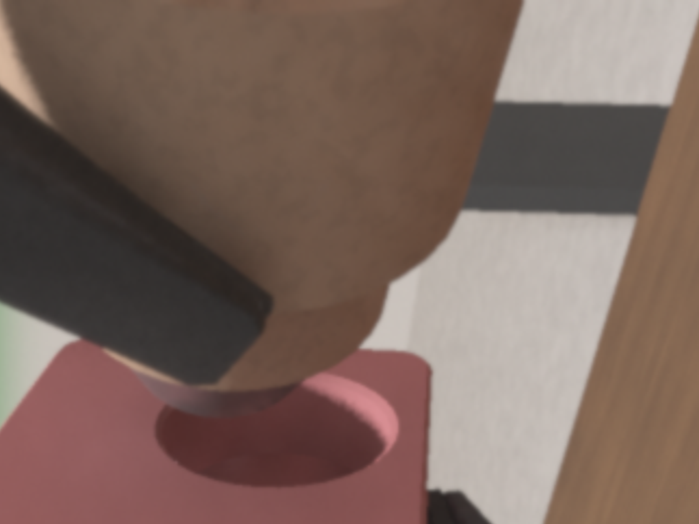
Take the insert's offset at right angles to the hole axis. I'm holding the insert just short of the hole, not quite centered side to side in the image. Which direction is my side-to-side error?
Leftward.
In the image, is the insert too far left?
Yes
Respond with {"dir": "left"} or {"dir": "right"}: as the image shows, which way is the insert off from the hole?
{"dir": "left"}
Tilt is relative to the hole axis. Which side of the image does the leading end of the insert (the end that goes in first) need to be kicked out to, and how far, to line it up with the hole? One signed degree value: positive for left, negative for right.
-5°
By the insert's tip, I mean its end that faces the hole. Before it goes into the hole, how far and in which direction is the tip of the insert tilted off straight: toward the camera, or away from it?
20° away from the camera
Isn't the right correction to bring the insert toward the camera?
Yes
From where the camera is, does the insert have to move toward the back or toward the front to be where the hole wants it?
front
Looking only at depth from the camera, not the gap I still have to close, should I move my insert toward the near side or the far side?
Toward the near side.
